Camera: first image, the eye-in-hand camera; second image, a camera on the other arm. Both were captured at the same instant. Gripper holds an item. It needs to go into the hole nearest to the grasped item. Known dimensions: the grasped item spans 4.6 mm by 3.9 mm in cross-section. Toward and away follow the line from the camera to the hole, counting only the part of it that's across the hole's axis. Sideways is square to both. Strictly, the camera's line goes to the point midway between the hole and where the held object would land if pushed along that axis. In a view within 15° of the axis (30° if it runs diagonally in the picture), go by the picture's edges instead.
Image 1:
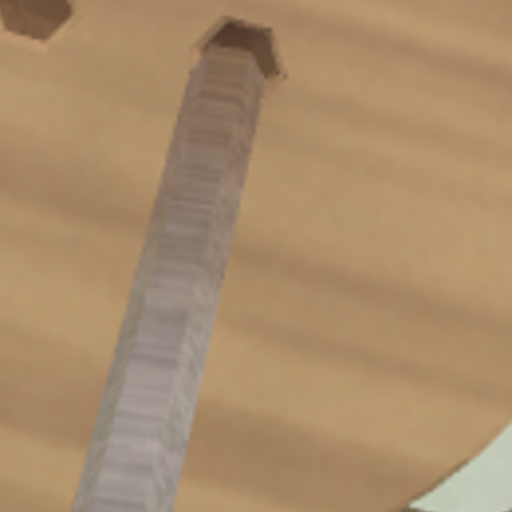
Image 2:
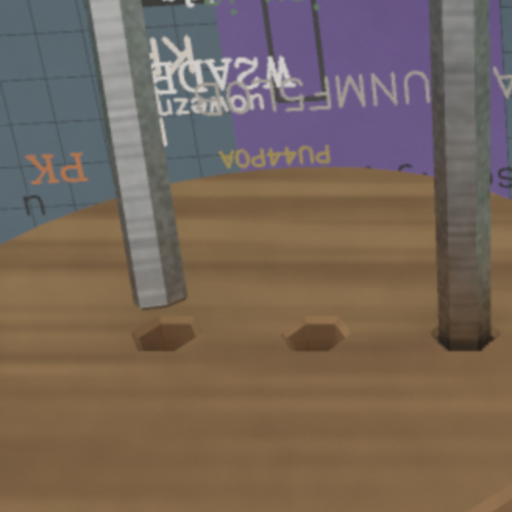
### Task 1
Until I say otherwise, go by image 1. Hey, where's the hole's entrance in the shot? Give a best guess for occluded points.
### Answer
(237,63)

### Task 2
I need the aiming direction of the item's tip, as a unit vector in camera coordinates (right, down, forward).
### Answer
[0.02, -0.62, 0.79]

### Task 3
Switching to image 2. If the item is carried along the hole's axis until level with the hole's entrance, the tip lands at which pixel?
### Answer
(166,333)

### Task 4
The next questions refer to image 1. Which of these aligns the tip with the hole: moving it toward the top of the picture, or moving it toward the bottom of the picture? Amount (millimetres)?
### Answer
0 mm

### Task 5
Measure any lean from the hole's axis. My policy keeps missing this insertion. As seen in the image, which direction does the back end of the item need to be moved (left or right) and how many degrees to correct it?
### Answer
Left, 2 degrees

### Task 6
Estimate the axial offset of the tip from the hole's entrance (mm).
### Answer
3 mm

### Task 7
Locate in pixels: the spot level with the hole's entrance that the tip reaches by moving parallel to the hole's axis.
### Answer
(238,61)

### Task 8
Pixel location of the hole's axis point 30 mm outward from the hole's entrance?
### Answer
(126,216)

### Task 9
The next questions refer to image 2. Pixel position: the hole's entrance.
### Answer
(166,332)

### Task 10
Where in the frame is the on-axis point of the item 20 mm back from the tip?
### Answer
(123,69)

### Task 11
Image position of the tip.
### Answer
(161,303)

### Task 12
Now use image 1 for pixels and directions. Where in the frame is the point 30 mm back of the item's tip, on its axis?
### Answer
(150,392)

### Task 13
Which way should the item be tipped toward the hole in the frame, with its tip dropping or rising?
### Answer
dropping

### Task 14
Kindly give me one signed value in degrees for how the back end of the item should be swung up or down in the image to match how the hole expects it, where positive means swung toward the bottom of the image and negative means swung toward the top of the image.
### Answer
-17°

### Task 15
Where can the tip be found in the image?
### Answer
(228,74)
